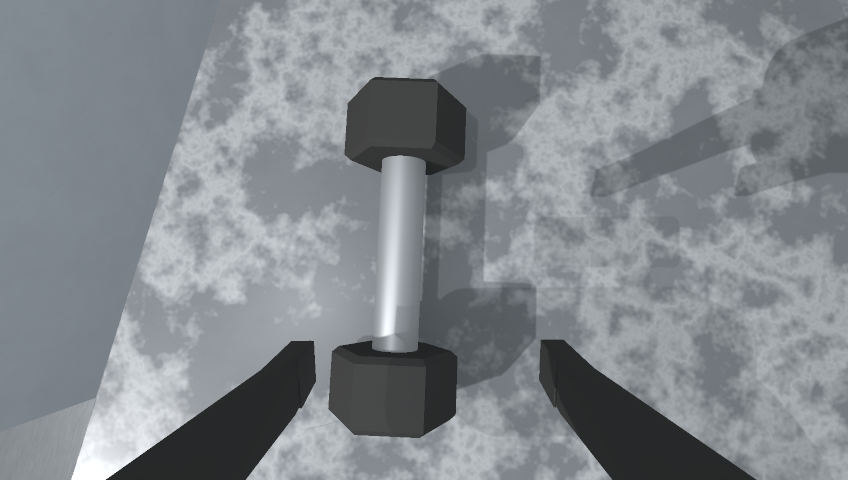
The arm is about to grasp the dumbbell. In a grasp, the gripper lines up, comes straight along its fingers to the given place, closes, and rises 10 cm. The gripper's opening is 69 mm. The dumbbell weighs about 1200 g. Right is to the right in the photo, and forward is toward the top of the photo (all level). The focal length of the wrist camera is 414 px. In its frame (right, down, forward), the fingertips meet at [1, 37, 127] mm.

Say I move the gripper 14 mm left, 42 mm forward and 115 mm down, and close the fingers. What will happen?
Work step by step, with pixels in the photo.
Open fingertips: [344, 250] and [460, 249]
Their height above the table: 5 mm
Way in: clear.
The fingers overlap it by 38 mm from their tips.
Width at the pads: 21 mm
Once gripped, the pads press on it about 10° from head-on.
Weight: about 1200 g
Center of mass: [399, 253]
The pads can hold that.
Answer: It's held firmly, and lifts cleanly.

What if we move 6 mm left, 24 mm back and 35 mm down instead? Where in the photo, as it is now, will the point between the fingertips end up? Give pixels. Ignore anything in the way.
[412, 405]

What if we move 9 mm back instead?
[427, 391]

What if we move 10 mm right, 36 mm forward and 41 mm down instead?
[450, 252]

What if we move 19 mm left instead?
[365, 360]
